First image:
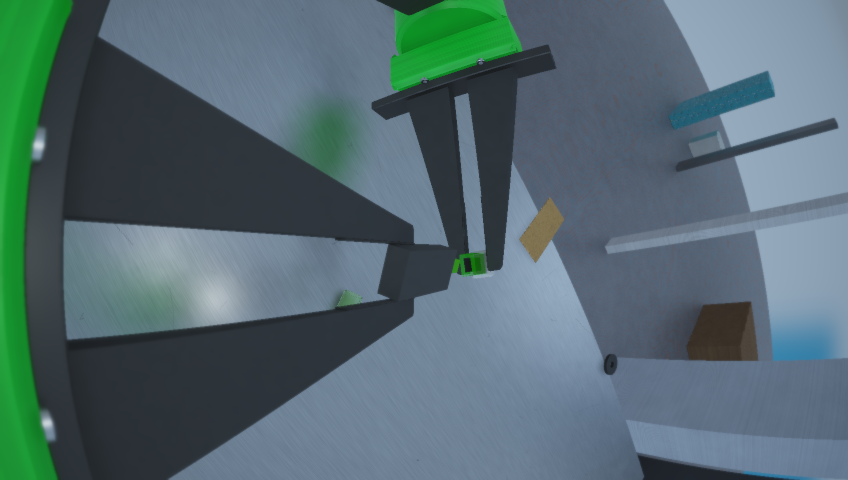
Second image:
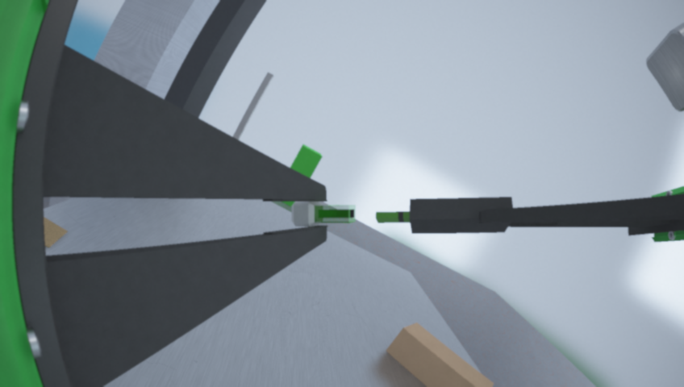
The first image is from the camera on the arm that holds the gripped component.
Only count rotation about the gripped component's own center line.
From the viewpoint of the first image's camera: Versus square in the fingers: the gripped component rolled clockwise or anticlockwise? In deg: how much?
16° clockwise
